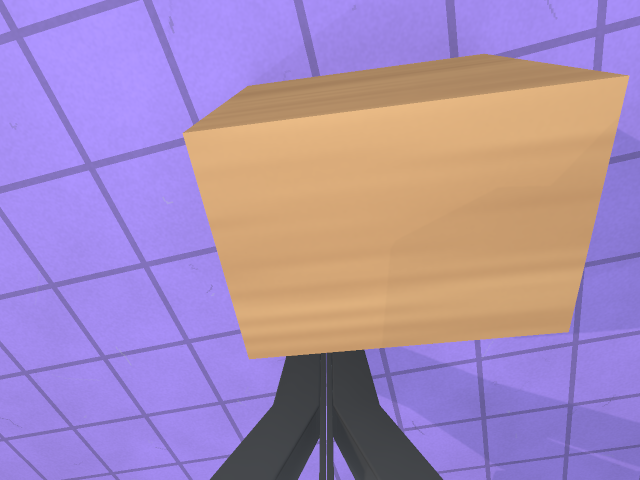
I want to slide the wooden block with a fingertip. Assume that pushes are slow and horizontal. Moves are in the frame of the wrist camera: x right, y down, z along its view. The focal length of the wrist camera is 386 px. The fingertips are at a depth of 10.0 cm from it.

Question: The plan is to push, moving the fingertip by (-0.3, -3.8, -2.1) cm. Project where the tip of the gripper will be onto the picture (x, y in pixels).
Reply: (313, 211)

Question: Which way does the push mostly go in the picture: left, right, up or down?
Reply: up

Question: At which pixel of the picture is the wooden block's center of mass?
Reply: (380, 187)

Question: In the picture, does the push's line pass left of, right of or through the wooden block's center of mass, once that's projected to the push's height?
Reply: Left of it

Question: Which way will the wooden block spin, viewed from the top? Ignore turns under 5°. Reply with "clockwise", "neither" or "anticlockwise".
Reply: clockwise

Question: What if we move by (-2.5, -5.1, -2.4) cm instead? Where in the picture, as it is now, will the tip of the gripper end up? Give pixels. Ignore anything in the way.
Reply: (202, 143)

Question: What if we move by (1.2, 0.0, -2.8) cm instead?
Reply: (393, 410)
